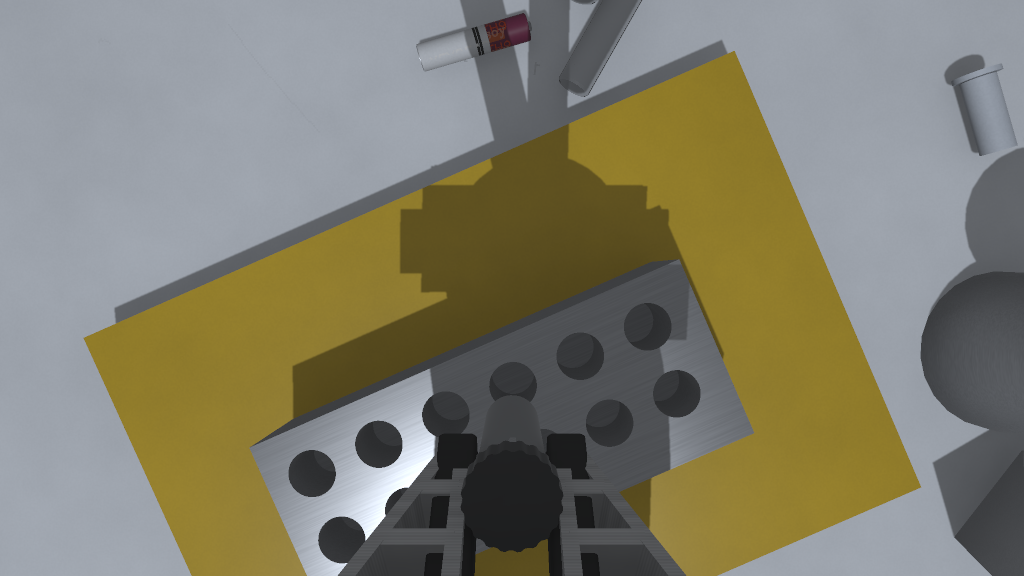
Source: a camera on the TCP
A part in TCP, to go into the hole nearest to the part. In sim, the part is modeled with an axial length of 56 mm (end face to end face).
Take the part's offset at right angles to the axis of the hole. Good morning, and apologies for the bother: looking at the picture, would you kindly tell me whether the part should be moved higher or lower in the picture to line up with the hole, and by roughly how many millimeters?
Higher, by 2.3 mm
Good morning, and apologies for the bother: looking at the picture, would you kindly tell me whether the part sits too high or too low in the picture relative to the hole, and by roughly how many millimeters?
Too low, by 2.3 mm
